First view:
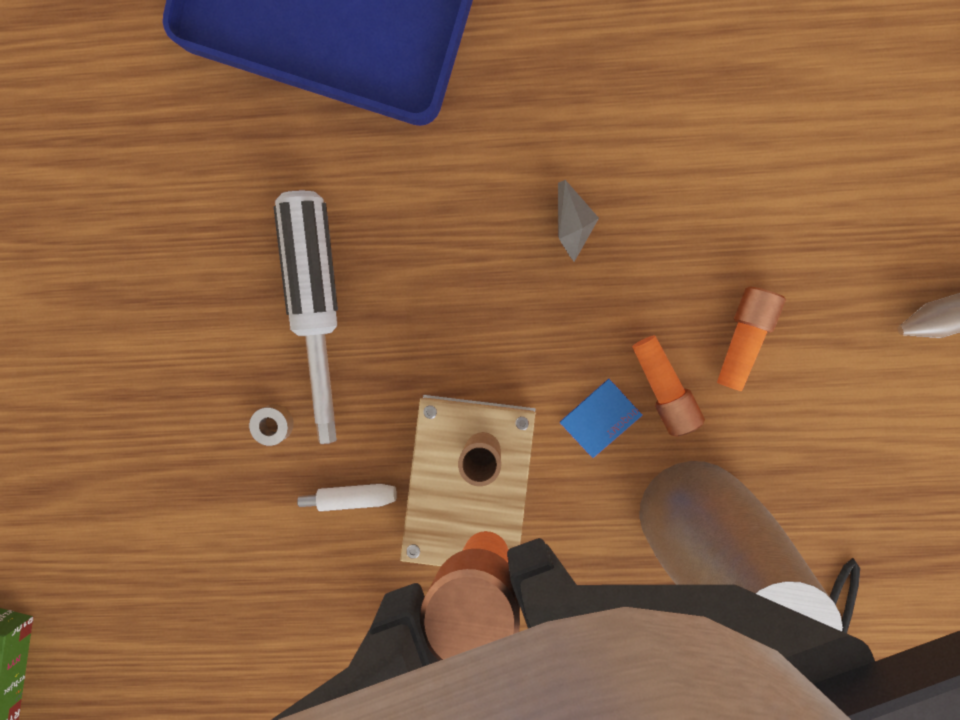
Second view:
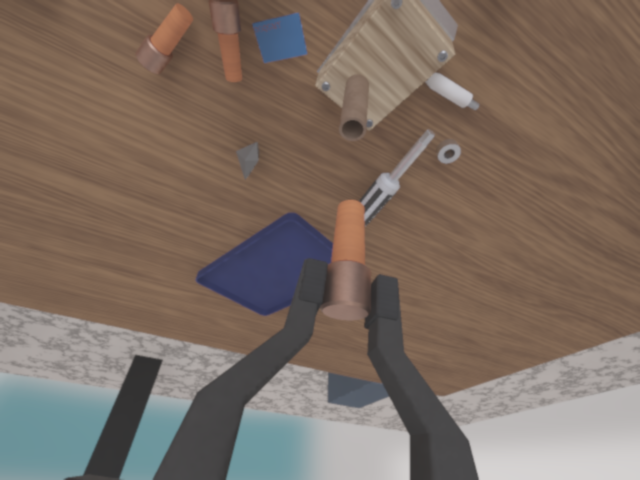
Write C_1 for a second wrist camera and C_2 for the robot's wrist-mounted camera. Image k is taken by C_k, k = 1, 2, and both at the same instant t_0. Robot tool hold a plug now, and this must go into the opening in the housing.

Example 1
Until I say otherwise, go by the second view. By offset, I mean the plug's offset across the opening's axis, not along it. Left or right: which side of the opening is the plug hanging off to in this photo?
right
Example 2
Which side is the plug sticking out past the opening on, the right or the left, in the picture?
right
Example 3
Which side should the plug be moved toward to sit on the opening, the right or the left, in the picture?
left
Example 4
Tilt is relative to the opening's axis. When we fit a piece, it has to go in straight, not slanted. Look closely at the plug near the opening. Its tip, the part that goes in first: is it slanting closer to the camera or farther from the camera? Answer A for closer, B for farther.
A
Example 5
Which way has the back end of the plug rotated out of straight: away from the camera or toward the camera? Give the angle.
Away from the camera, 2°
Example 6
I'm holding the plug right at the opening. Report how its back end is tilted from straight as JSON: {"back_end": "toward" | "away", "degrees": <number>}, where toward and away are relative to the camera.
{"back_end": "away", "degrees": 2}
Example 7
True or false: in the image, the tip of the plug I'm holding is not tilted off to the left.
False
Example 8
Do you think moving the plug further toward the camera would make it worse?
Yes
